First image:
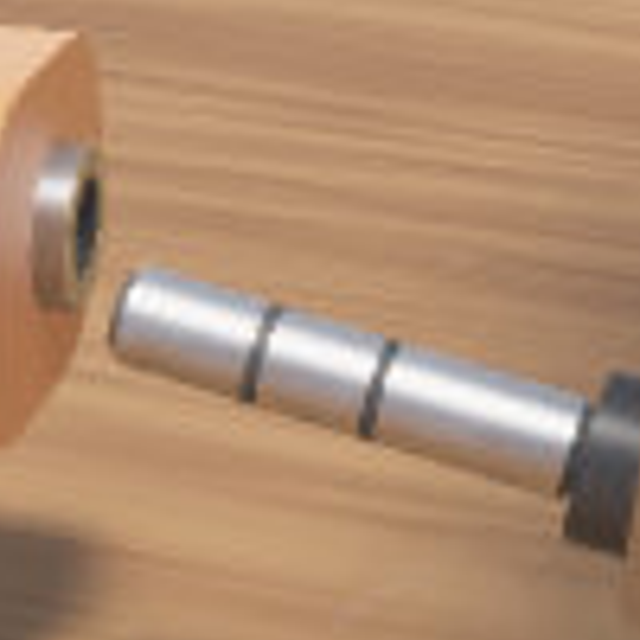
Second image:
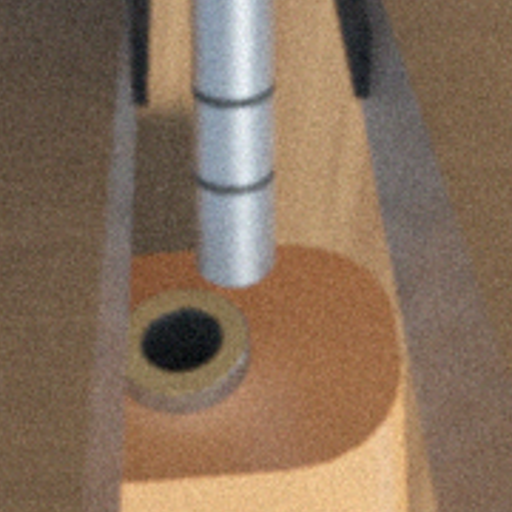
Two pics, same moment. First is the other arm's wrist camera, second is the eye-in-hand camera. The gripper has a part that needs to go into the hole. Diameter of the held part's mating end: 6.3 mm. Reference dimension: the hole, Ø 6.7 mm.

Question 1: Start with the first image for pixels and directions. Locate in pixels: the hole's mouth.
[86, 227]

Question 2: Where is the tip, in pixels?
[120, 310]

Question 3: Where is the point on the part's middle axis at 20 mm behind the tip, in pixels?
[429, 405]

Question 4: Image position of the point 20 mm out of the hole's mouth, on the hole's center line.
[402, 259]

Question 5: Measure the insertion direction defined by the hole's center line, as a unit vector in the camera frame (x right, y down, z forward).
[-0.98, -0.10, 0.17]

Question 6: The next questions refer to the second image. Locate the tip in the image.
[234, 270]

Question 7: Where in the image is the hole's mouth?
[181, 339]

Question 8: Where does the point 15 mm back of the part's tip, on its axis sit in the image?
[233, 105]

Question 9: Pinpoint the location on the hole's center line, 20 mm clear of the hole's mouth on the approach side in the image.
[156, 148]

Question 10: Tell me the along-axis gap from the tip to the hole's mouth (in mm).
3.4

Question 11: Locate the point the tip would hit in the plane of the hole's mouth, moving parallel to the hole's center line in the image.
[238, 300]

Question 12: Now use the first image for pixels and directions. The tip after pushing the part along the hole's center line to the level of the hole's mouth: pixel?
[66, 305]

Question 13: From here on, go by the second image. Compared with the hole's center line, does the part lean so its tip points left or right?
Left

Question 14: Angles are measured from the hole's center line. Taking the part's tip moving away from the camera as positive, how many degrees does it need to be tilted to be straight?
9.7°

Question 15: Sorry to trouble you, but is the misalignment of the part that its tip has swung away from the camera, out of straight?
No

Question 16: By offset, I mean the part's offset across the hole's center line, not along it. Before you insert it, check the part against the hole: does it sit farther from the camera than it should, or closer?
Farther

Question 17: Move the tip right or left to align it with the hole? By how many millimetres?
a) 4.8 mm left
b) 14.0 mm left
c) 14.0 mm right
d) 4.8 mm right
a

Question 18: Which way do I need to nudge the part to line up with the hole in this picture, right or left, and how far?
Left, 4.8 mm
